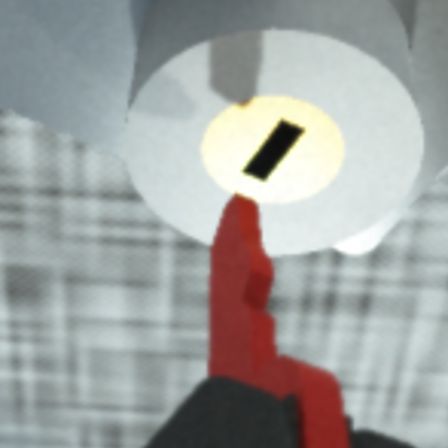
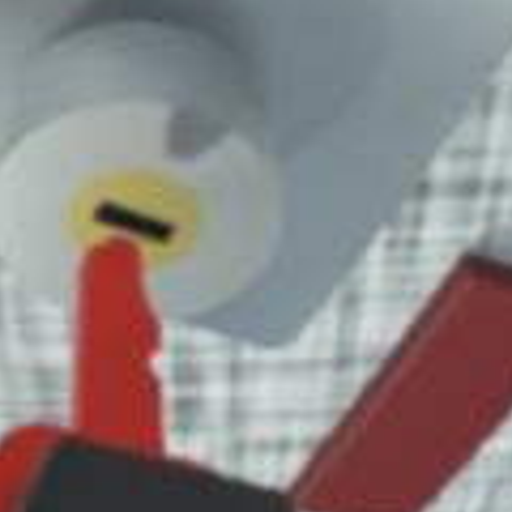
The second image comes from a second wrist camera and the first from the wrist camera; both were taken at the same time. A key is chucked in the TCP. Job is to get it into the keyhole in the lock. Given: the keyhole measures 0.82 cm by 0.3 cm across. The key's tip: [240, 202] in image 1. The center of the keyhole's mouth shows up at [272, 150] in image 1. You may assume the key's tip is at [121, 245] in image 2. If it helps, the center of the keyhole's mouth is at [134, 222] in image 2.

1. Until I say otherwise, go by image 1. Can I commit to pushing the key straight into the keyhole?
No. Shift the key 3.0 mm right and 0.8 mm closer to the camera. Then push it straight in.
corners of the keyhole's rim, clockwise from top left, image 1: [281, 116], [308, 128], [265, 183], [238, 172]
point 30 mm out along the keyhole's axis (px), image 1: [273, 416]
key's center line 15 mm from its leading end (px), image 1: [242, 331]
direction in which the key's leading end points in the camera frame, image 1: [-0.02, -0.57, 0.82]
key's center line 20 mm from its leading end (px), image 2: [119, 421]
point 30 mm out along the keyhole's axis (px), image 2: [130, 475]
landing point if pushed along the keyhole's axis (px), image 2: [123, 200]
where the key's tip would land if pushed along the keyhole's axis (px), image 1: [242, 156]
